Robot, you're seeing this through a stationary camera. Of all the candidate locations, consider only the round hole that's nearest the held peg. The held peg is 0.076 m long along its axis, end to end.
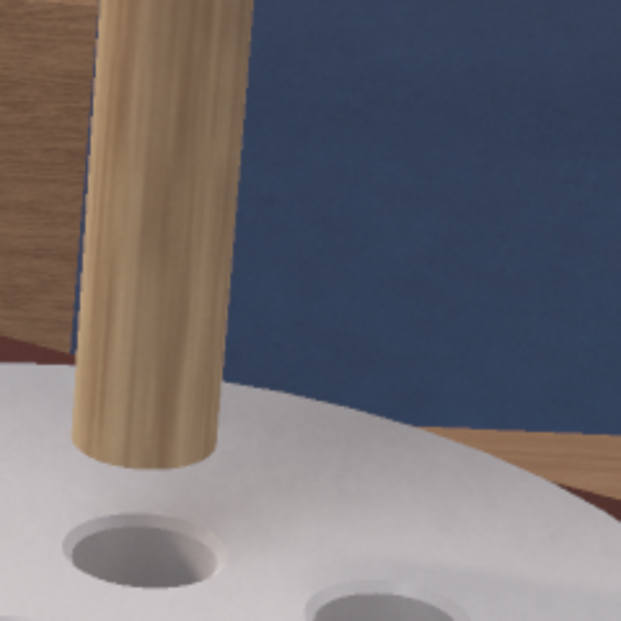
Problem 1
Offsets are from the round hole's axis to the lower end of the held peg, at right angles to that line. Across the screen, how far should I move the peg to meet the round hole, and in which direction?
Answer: 1.0 mm to the right

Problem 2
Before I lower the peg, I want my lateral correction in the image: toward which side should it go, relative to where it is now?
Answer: The right.
